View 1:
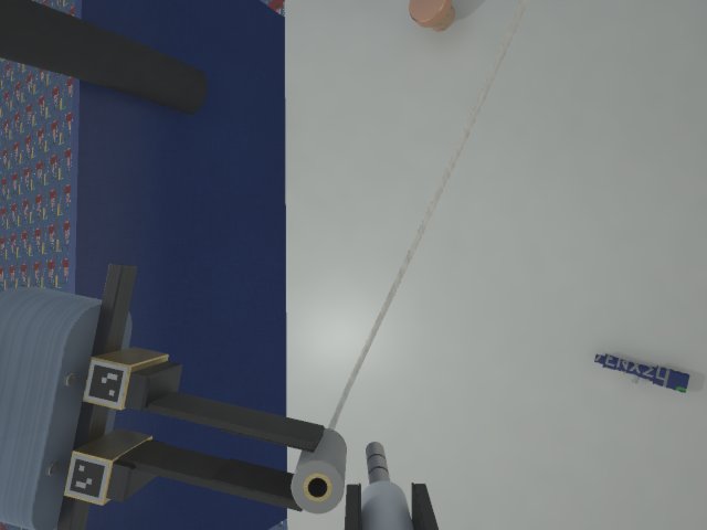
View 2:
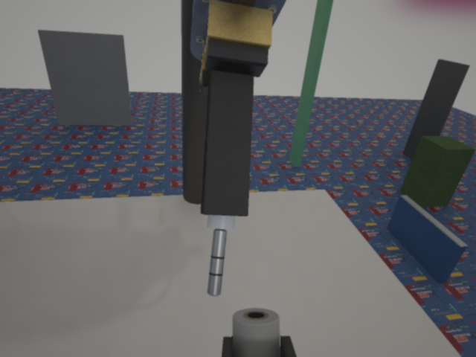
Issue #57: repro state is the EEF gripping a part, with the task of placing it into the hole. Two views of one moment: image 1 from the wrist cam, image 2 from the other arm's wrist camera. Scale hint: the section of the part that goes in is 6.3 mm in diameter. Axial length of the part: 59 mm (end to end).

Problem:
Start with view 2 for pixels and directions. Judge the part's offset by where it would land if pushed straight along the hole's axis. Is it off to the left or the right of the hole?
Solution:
left
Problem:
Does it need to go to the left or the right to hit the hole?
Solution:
right
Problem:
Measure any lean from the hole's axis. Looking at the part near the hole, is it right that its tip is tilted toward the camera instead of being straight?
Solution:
Yes
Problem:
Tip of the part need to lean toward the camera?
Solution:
No
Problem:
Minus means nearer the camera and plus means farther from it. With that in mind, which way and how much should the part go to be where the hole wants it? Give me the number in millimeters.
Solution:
-17.2 mm
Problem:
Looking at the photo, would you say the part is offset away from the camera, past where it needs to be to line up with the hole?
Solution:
Yes
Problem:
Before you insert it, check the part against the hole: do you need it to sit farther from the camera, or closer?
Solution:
Closer
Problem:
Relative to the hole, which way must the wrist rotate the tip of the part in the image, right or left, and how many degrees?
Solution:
Right, 6 degrees
